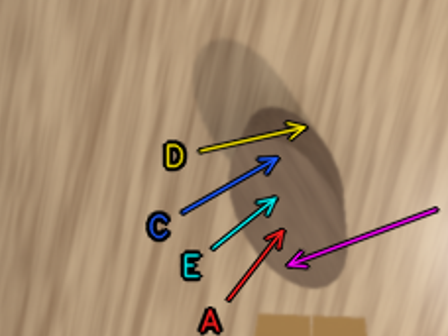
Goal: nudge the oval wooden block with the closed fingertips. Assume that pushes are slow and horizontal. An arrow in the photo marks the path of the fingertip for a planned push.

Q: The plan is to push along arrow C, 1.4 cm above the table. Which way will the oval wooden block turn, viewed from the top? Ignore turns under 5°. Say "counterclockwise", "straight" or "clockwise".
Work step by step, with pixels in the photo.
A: The push goes from [182, 212] to [276, 158].
In the photo, it goes mostly right.
The center of mass is at [291, 192]. Projected to the push's height, it's at [292, 184].
The push's line passes above the center of mass.
Pushing right, above the center of mass, turns it clockwise.
Answer: clockwise
